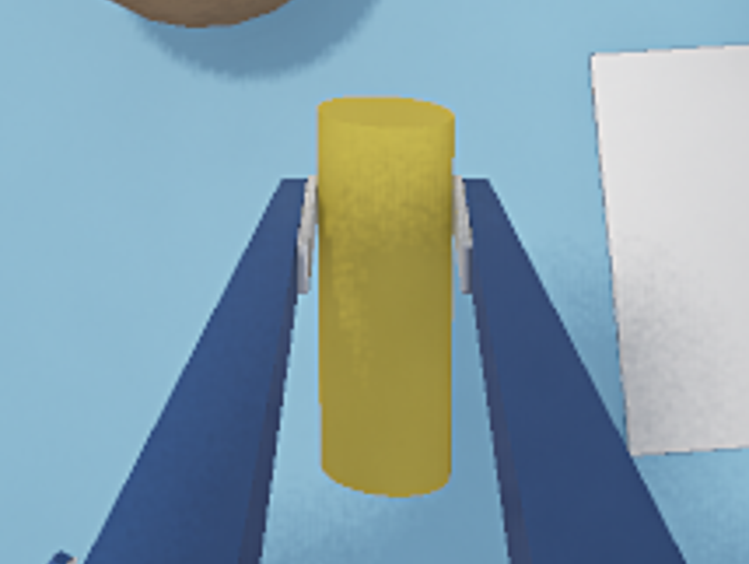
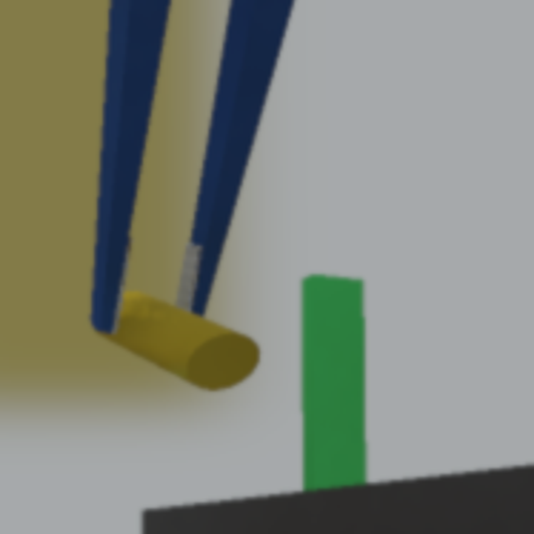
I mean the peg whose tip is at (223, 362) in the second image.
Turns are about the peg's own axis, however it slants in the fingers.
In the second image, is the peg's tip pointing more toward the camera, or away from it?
toward
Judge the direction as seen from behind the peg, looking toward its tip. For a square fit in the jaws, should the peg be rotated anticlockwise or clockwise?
anticlockwise
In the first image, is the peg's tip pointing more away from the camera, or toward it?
away
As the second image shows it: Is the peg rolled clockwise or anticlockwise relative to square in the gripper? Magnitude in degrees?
16.1° anticlockwise
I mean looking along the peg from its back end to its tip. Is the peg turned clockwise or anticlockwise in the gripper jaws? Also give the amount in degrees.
16.1° clockwise
